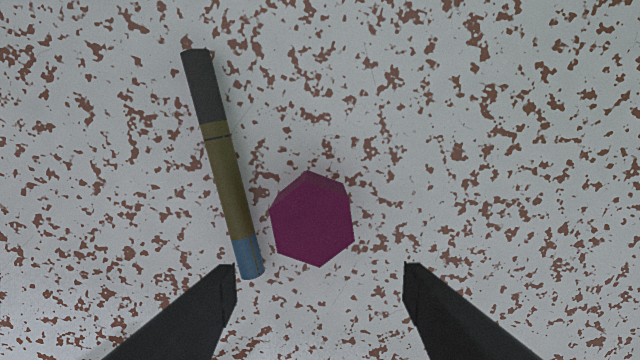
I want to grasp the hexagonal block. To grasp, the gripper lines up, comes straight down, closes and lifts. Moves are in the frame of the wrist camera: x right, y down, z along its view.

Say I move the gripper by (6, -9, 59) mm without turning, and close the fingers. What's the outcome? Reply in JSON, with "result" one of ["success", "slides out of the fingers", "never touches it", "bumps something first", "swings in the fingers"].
{"result": "success"}

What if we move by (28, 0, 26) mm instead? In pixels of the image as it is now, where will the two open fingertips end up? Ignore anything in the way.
(307, 264) and (444, 262)

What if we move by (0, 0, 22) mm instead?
(249, 266) and (391, 265)

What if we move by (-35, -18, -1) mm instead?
(151, 239) and (319, 238)

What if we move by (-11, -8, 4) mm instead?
(214, 259) and (374, 258)
